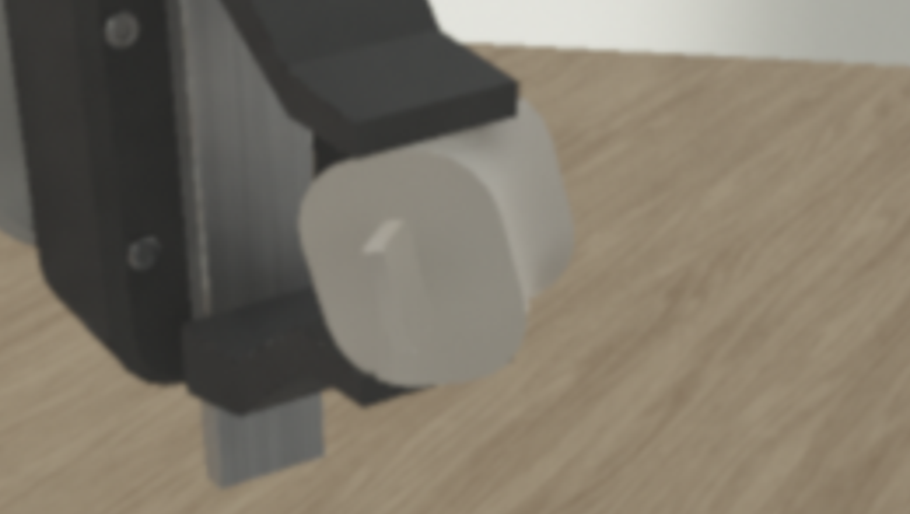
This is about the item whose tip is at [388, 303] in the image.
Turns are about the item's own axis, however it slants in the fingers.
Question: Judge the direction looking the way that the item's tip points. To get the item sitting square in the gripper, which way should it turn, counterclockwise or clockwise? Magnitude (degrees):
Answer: 15.5 deg counterclockwise
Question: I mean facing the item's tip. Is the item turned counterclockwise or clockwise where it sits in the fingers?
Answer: counterclockwise
